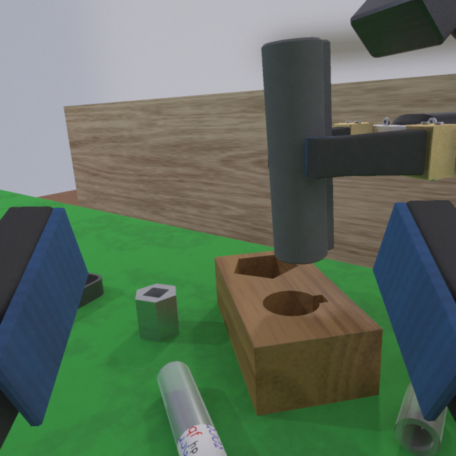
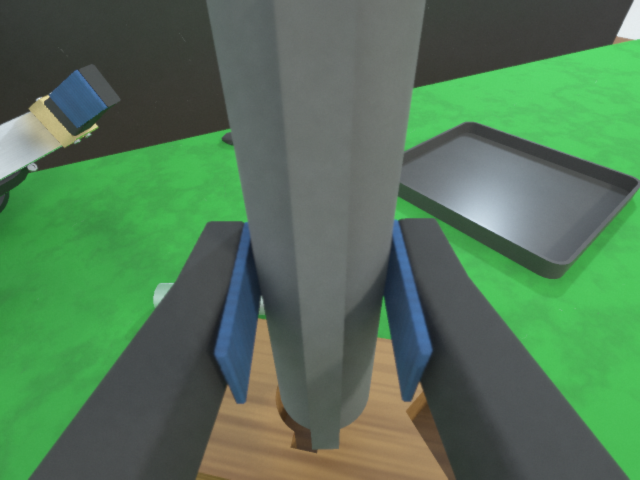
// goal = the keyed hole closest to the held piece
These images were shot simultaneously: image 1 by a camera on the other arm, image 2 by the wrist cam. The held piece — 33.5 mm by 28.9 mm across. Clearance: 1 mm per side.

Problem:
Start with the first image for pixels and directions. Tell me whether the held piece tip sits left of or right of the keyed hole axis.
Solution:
Right
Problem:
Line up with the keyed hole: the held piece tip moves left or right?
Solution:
Left
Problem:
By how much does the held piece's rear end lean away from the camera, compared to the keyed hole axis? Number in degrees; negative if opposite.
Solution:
-1
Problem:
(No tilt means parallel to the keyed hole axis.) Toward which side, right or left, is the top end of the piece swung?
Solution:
left
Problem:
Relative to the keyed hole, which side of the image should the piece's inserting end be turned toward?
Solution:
Left
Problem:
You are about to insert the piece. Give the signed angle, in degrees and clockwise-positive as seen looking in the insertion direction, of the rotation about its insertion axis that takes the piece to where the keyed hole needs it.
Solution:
+12°
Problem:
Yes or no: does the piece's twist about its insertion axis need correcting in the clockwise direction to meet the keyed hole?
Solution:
Yes
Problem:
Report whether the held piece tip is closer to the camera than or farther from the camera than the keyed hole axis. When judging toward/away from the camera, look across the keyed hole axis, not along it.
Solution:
Farther
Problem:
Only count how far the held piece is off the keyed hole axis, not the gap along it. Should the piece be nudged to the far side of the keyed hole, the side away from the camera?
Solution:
No
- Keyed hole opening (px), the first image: (290, 302)
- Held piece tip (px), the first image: (300, 255)
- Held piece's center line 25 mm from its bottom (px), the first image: (298, 211)
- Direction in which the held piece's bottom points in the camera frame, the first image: [0.09, 0.95, 0.30]
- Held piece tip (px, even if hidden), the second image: (324, 386)
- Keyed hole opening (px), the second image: (315, 394)
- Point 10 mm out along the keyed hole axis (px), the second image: (314, 382)
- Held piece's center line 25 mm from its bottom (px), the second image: (323, 340)
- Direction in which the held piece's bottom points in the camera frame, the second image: [0.02, 0.77, 0.64]
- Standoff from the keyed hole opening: 25.1 mm
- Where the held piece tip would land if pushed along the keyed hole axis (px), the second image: (325, 417)
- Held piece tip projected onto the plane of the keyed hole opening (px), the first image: (301, 296)
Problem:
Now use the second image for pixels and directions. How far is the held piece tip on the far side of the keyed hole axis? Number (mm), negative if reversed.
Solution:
-8.8
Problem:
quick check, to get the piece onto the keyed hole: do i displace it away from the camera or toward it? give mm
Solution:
away from the camera, 8.8 mm
